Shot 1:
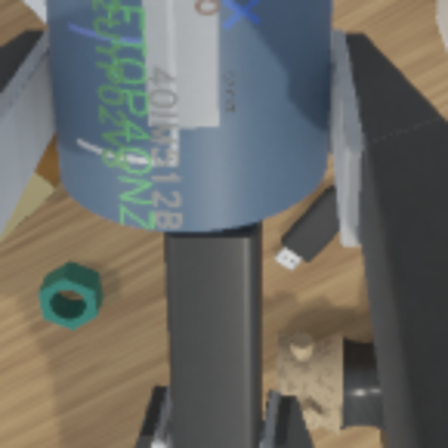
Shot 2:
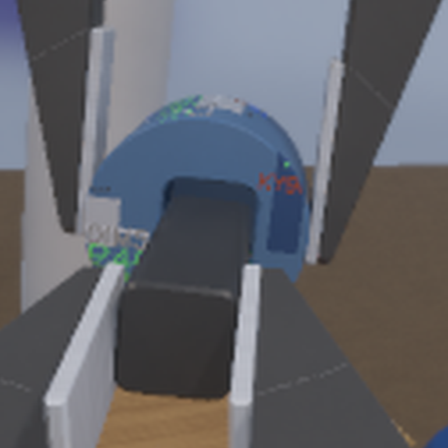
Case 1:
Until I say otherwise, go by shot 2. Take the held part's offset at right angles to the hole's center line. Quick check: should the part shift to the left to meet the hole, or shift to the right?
It should shift to the left.
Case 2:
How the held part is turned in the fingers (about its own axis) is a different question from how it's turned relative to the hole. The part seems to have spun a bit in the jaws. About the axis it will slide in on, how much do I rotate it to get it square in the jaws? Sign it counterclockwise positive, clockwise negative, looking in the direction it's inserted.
6°
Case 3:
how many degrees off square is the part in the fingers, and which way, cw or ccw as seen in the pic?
6° cw
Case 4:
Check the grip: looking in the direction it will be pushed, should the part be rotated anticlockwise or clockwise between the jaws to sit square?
It should be rotated anticlockwise between the jaws.
